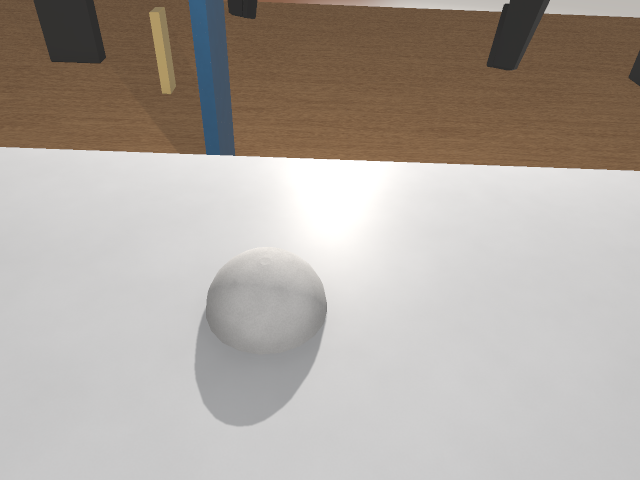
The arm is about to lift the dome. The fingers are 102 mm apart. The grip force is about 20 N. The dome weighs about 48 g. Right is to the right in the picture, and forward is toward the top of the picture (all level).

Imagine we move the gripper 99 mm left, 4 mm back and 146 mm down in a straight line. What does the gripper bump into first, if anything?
The dome
